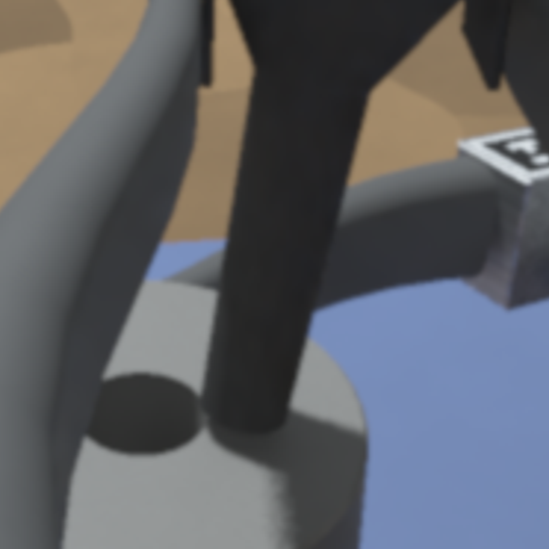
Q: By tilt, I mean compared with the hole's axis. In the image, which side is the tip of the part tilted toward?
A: Left
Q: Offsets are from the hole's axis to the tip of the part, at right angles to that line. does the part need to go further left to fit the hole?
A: yes
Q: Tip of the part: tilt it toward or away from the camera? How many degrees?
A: Away, 7°
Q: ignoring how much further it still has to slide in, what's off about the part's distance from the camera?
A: it's too close
